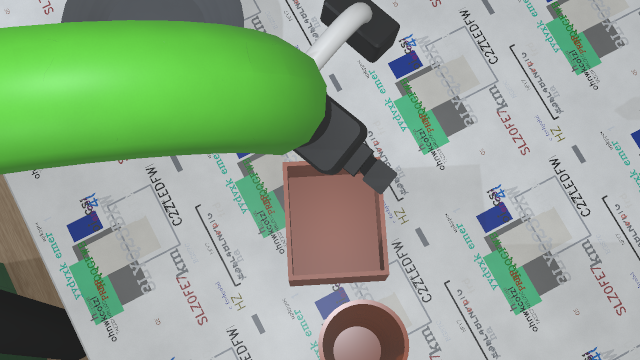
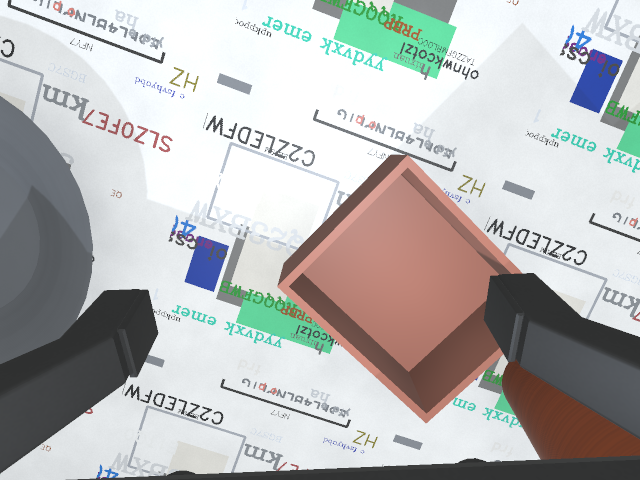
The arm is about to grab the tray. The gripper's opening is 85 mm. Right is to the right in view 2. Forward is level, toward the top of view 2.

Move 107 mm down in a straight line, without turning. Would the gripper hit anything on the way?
No.
